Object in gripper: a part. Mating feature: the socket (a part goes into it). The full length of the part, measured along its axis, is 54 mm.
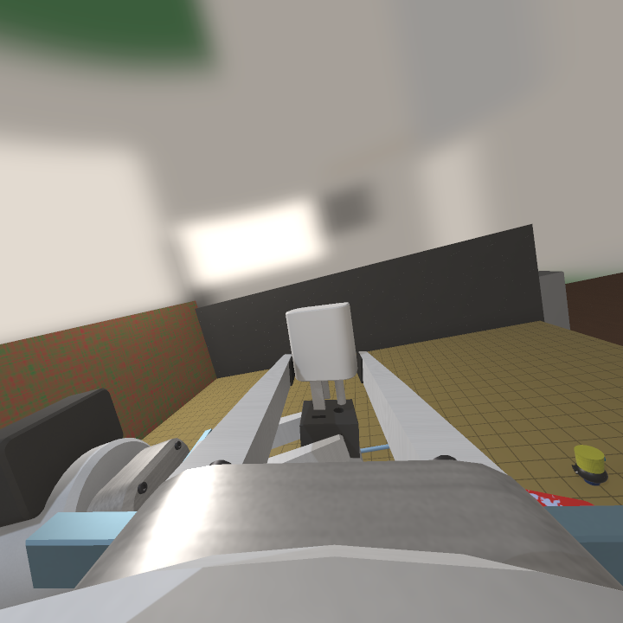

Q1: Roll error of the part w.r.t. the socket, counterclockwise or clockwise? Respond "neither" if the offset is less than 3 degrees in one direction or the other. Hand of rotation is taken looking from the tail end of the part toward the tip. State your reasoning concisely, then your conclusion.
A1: Across its tip, its midline runs from (317, 403) to (346, 403)
Matched to the socket, that would run from (316, 405) to (346, 401)
So it's rolled about 13° clockwise
=> clockwise
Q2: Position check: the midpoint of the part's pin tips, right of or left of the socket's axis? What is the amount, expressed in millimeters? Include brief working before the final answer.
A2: Tip at (331, 403), socket at (328, 410)
Gap along the axis ≈ 3.7 mm
Pushed straight in, it lands at (331, 410)
Its miss has a component of 3.6 px right
Scale that way ≈ 1.81 px/mm
Offset = 3.6 / 1.81 = 2.0 mm
=> right, 2.0 mm
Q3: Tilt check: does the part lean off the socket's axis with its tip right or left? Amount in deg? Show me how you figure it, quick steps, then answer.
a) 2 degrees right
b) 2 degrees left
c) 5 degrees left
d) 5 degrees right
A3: Tip at (331, 403)
50 mm back along its center line: (318, 314)
If it were straight, that would be at (327, 314)
The difference has a component of 8.7 px left
At about 1.87 px/mm, that's 8.7 / 1.87 = 4.7 mm
Its tail end leans asin(4.7 / 50) = 5° that way, so its tip points right
=> d
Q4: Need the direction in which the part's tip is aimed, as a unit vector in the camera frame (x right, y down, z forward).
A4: [0.14, 0.98, 0.10]
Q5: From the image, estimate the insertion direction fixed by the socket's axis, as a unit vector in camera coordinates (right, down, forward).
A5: [0.05, 0.99, 0.10]
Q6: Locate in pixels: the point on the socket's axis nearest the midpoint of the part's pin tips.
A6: (327, 404)
